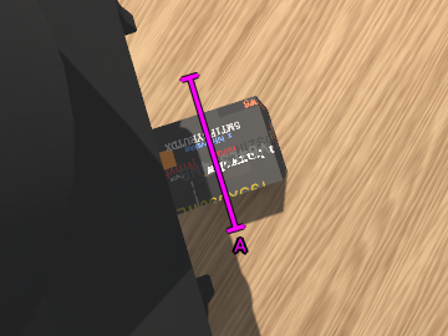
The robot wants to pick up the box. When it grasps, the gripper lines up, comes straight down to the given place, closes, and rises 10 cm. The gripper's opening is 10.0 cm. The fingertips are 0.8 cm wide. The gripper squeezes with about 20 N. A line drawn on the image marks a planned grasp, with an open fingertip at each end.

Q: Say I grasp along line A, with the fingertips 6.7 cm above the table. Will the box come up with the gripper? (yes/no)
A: yes
